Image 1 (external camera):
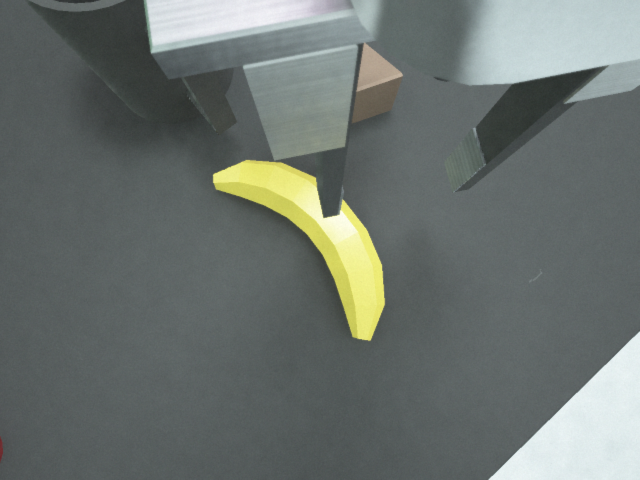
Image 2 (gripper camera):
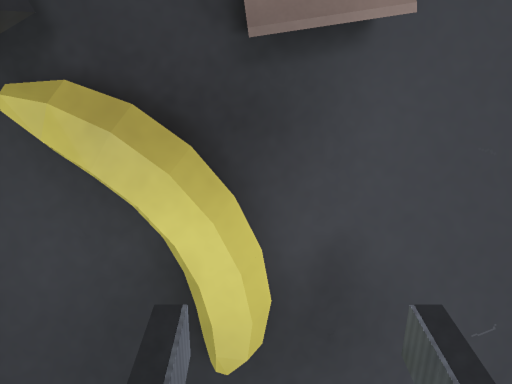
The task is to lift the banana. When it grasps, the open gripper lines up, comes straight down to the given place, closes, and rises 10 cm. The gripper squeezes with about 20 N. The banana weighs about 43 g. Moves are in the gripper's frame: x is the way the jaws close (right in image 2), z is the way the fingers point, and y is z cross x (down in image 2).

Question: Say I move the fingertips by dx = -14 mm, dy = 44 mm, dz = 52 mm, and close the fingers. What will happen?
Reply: It's held firmly, and lifts cleanly.

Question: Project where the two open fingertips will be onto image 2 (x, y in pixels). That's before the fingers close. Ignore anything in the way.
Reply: (175, 334) and (302, 334)

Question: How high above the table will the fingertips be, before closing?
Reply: 6 mm

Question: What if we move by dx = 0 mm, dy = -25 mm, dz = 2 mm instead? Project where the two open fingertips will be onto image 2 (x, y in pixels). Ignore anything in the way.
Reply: (184, 220) and (419, 221)

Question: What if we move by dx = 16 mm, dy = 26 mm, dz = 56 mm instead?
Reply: (258, 285) and (387, 285)

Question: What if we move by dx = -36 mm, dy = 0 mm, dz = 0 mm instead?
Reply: (20, 329) and (238, 329)
